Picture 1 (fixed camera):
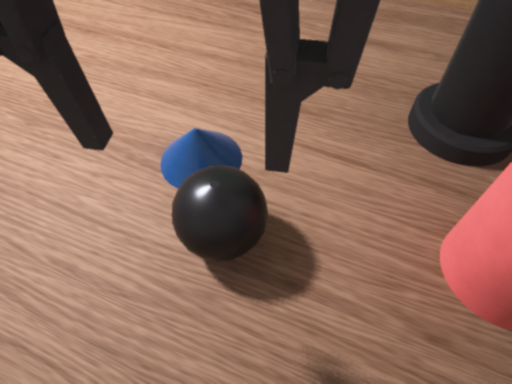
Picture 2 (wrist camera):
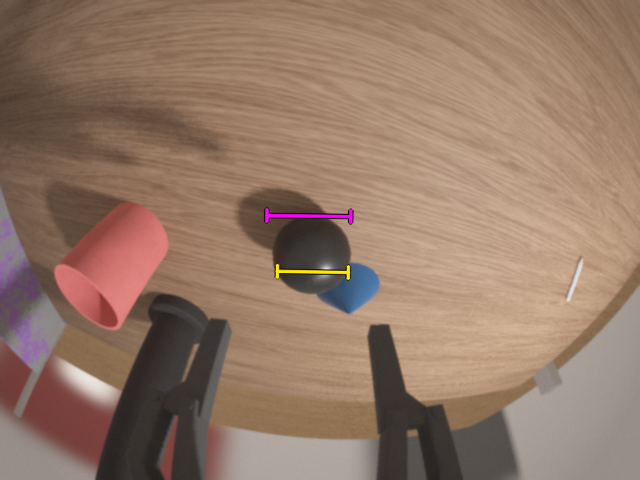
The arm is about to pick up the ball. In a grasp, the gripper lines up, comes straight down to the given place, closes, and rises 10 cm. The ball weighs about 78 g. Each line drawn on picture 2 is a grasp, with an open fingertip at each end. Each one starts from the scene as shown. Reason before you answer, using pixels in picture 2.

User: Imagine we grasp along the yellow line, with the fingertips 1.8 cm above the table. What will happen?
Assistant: Open fingertips: (277, 271) and (348, 272)
Way in: clear.
The fingers overlap it by 3.2 cm from their tips.
They only catch its edge, so the first finger pushes it aside.
Answer: A finger catches its edge, and pushes it aside.

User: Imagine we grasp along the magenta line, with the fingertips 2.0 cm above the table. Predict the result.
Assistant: Open fingertips: (266, 215) and (350, 216)
Way in: clear.
The fingers overlap it by 3.1 cm from their tips.
They only catch its edge, so the first finger pushes it aside.
Answer: A finger catches its edge, and pushes it aside.
